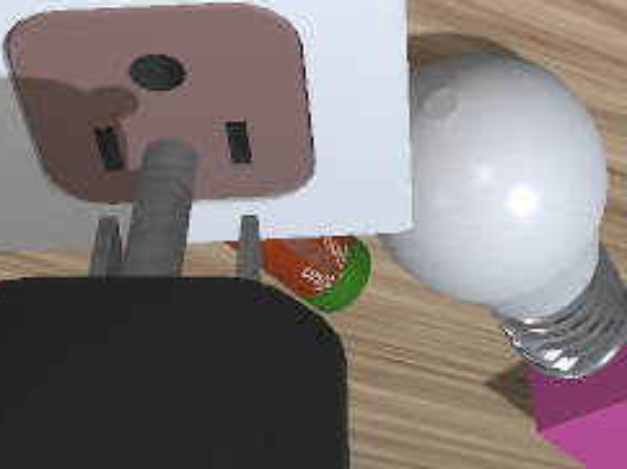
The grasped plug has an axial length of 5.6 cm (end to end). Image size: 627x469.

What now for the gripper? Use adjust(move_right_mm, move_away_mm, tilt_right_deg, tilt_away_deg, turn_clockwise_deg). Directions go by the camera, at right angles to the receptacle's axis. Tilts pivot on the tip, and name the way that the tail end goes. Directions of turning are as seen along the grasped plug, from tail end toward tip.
adjust(-1.9, 0.5, 2, 5, -2)
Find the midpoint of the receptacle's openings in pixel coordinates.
(166, 113)
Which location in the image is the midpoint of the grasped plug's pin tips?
(177, 198)
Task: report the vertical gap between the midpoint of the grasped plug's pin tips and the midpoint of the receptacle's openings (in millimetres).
9.7
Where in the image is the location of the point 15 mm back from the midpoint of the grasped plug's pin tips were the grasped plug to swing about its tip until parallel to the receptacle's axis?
(160, 357)
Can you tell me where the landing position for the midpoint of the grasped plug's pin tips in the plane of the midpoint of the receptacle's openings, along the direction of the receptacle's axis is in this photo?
(187, 111)
